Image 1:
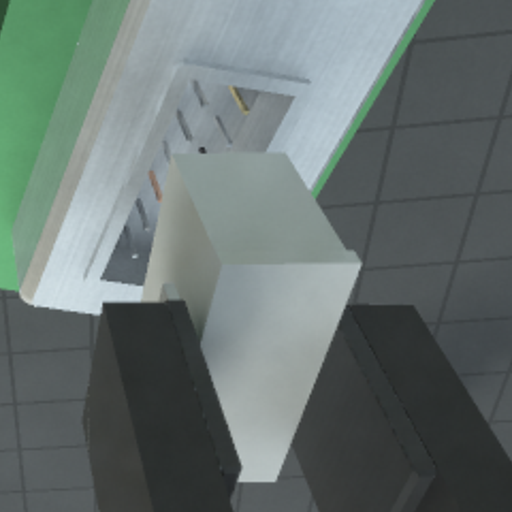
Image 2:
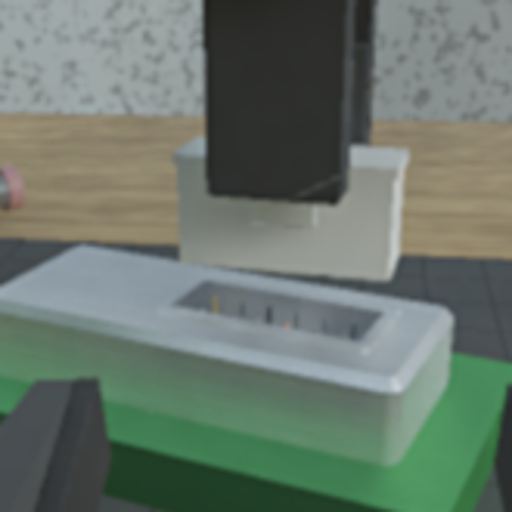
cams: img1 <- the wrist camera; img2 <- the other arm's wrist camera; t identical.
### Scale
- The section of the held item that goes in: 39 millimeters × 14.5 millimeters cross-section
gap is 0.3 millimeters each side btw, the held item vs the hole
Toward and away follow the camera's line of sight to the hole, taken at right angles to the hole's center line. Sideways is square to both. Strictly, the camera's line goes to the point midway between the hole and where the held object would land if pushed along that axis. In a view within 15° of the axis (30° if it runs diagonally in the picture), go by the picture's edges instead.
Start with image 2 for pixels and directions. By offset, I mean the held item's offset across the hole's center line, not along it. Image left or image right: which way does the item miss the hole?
Image right

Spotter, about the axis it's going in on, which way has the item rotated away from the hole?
Counterclockwise

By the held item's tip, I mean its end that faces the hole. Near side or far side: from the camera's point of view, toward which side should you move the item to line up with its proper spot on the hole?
Far side

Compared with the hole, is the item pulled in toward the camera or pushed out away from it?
Pulled in

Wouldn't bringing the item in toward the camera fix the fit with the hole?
No
